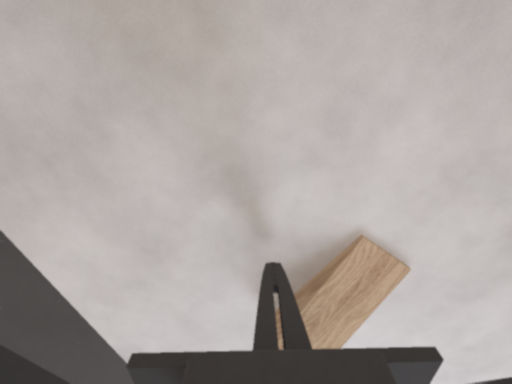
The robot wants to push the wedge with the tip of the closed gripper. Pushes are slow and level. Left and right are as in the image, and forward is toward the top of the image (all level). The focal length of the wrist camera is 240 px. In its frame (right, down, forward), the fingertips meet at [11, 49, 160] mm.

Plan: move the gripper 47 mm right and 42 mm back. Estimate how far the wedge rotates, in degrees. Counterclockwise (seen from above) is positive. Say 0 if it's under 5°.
-24
